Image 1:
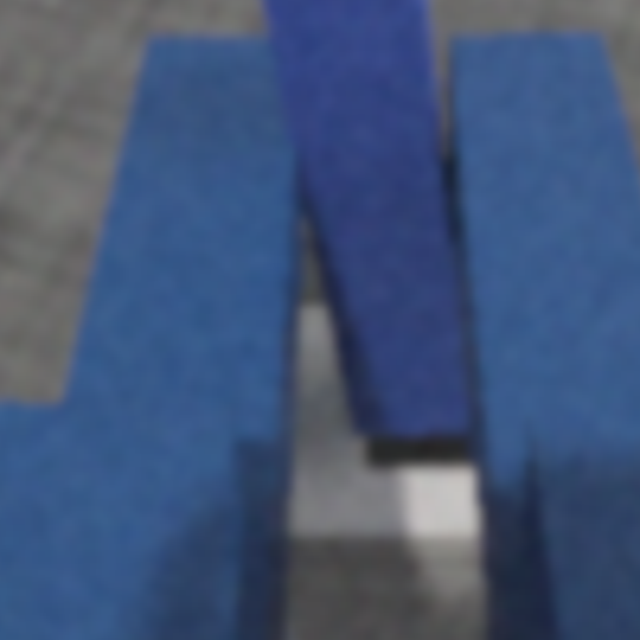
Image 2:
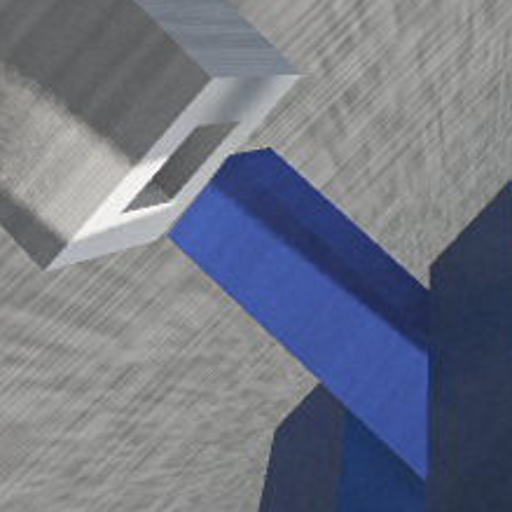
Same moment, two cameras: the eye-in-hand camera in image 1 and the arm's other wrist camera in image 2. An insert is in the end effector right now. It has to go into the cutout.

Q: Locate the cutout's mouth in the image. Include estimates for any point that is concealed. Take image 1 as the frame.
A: [422, 416]
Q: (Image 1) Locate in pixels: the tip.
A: [411, 385]
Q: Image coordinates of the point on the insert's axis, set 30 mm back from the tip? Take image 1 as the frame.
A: [358, 61]
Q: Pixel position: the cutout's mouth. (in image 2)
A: [182, 165]
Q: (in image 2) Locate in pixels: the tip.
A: [219, 190]
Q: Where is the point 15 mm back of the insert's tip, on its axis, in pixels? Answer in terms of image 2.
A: [378, 336]
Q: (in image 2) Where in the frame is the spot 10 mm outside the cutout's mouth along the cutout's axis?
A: [281, 267]
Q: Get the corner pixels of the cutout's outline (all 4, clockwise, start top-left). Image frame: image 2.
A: [196, 126], [241, 120], [169, 202], [118, 214]
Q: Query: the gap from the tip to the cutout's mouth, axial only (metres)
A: 0.0031 m
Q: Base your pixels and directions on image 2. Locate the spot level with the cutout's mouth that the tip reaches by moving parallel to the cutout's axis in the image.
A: [189, 159]
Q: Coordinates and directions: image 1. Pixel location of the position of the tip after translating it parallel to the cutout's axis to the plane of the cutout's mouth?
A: [412, 412]
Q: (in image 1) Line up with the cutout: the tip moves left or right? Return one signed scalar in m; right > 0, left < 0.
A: 0.0006
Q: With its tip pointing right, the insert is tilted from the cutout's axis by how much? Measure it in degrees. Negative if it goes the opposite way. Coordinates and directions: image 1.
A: 3
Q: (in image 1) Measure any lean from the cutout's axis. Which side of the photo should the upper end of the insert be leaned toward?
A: The right.
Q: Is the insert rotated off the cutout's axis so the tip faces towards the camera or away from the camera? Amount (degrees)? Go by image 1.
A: away, 1°
